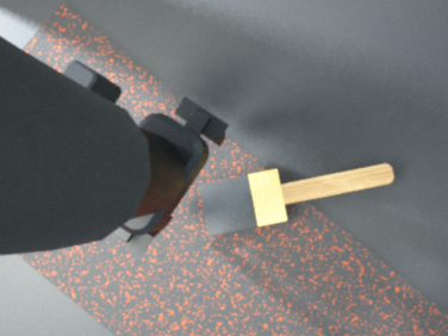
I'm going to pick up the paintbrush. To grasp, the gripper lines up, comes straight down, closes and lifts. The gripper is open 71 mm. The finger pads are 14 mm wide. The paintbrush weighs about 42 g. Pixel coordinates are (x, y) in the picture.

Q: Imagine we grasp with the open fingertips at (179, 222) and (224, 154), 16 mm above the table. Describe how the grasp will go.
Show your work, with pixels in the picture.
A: Way in: clear.
Between the pads: nothing. They close 4 mm short of it.
Answer: The fingers miss it, and close on air.
